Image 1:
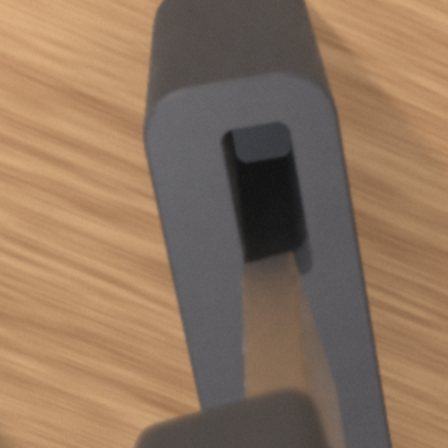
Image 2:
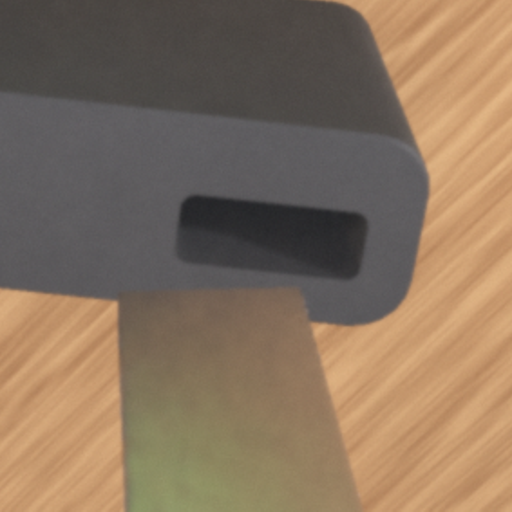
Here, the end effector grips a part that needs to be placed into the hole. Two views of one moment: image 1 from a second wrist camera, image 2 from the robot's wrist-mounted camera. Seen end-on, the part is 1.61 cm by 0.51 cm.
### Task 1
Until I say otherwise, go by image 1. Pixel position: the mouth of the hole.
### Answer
(267, 203)

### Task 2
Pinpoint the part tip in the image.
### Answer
(289, 328)

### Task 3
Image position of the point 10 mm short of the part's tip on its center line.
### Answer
(294, 378)

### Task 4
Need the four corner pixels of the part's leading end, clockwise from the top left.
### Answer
(241, 263), (291, 249), (336, 390), (288, 403)

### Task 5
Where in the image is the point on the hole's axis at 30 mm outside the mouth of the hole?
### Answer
(286, 346)

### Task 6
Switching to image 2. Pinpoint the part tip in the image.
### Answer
(208, 313)

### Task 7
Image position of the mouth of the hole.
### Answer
(271, 238)

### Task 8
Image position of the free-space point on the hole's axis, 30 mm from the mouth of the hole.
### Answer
(297, 412)

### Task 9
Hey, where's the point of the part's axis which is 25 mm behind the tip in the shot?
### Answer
(235, 484)

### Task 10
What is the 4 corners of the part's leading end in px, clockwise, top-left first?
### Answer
(117, 289), (300, 285), (299, 337), (117, 341)

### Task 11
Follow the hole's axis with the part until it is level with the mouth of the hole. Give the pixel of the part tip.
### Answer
(204, 232)

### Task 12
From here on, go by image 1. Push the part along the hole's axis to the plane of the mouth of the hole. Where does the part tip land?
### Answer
(280, 257)

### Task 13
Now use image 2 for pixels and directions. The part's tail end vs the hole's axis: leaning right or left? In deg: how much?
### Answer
right, 3°

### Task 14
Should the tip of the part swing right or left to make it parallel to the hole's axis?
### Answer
right

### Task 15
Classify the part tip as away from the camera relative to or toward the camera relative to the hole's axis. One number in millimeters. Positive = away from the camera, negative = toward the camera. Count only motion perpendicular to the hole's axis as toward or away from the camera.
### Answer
-1.3

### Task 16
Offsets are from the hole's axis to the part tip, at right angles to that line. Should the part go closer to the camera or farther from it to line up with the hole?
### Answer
Farther

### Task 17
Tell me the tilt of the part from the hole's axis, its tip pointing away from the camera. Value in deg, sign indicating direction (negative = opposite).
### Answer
0

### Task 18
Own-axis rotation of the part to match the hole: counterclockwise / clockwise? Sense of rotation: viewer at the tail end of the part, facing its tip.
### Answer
clockwise

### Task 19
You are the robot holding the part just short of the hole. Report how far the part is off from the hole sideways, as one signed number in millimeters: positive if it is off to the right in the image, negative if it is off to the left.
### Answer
-6.5 mm

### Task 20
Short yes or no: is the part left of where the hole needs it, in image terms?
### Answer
Yes
